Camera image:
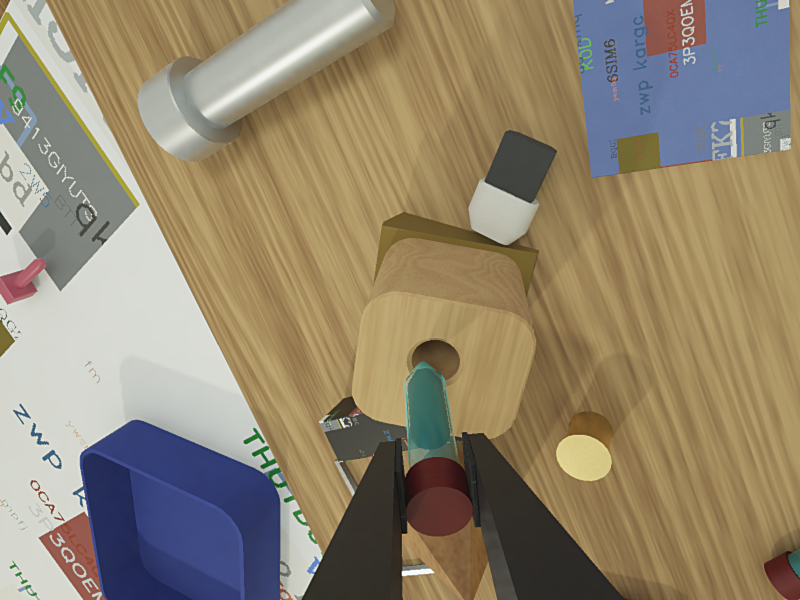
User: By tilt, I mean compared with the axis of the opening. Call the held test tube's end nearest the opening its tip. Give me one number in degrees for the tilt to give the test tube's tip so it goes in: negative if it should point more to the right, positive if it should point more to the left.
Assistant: -7.7°
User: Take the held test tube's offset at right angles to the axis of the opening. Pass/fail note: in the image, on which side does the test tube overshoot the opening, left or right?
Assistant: Left
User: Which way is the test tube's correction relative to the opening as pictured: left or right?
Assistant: Right
